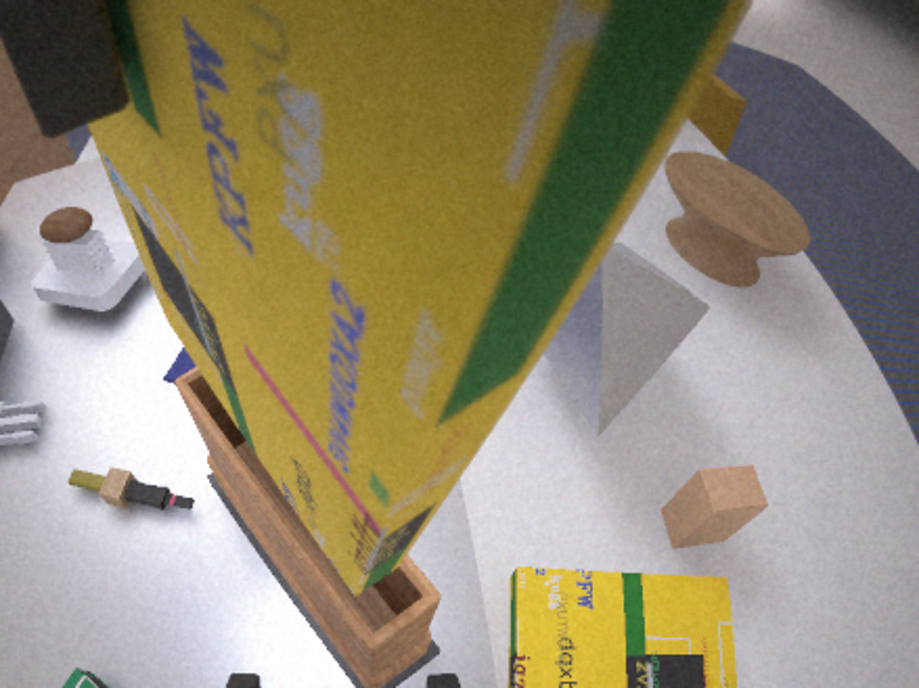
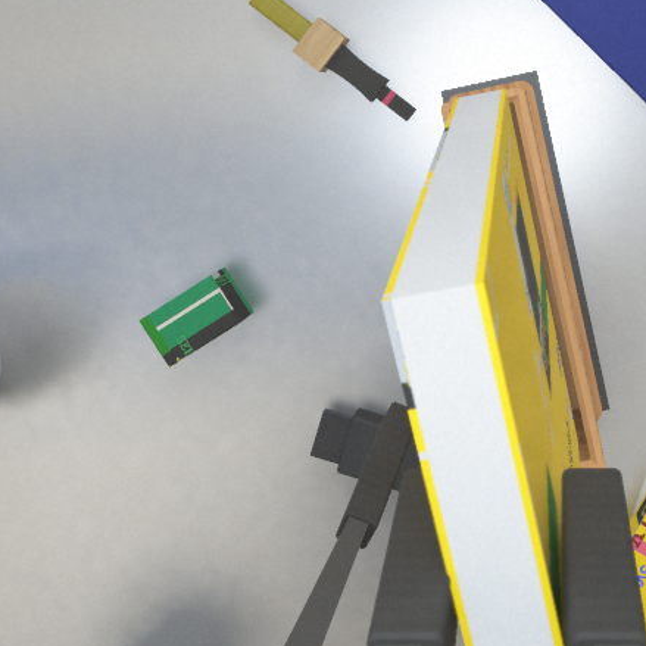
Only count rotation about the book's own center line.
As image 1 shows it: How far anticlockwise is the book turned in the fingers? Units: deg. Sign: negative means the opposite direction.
11
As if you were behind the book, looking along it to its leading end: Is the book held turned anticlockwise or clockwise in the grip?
Anticlockwise
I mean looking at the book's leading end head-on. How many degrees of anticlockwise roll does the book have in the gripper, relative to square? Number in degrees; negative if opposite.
-11
